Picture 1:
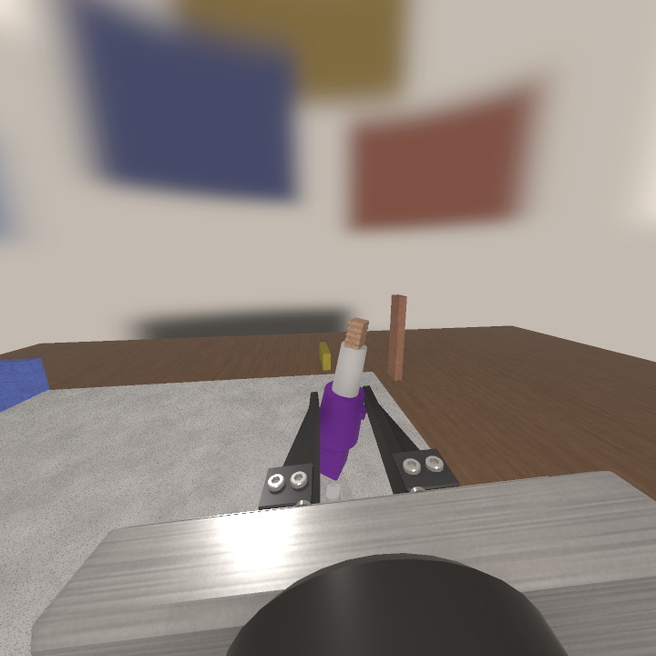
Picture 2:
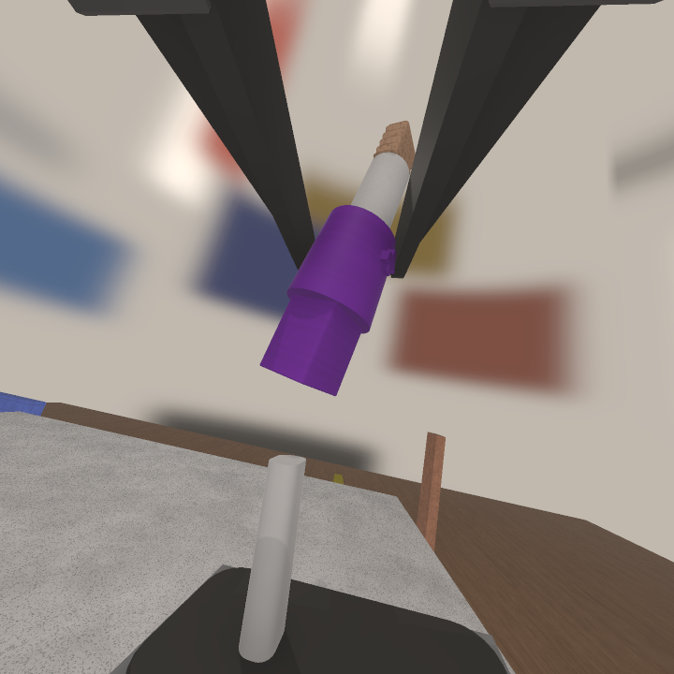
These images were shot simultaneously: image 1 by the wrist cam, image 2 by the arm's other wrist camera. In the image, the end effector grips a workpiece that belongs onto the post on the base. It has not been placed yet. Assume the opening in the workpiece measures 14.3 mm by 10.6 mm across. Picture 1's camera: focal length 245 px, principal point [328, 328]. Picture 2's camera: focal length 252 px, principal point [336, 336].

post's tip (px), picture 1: [333, 490]
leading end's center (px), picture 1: [330, 464]
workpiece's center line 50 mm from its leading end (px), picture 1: [343, 400]
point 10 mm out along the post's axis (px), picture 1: [331, 479]
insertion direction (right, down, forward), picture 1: [0.11, 0.97, 0.21]
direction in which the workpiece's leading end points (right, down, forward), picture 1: [-0.17, 0.96, 0.23]
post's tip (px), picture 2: [288, 459]
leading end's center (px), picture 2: [299, 381]
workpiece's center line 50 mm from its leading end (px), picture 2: [354, 252]
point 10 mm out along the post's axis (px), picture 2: [293, 425]
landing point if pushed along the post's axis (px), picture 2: [288, 460]
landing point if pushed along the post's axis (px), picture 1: [333, 492]

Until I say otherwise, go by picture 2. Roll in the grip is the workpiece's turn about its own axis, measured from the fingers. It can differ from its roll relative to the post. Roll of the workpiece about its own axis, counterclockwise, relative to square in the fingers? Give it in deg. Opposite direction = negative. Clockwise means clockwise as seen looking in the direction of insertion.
-25

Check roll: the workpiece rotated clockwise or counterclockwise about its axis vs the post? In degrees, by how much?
clockwise, 18 degrees

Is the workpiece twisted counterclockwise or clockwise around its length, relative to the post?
clockwise

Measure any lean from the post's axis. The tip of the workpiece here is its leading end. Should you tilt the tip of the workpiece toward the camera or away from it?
toward

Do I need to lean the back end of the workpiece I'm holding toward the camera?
No.

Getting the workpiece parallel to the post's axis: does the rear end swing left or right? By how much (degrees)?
left, 15 degrees

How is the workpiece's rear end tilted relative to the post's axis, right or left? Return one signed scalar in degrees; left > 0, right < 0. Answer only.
-15

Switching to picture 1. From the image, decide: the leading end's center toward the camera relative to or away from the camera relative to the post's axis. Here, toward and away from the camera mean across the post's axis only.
toward
